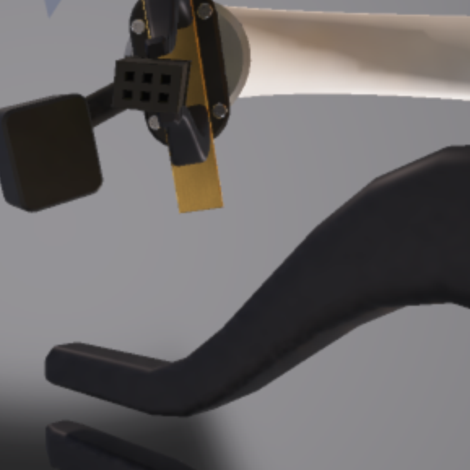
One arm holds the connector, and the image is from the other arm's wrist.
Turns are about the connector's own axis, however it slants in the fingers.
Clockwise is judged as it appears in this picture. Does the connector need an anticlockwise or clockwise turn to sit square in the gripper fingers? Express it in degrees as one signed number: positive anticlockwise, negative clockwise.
16
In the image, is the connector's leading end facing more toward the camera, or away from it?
Toward
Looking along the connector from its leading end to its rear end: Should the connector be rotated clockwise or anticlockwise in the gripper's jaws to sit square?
Anticlockwise
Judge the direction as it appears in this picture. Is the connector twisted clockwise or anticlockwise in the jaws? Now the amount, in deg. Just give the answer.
Clockwise, 16°
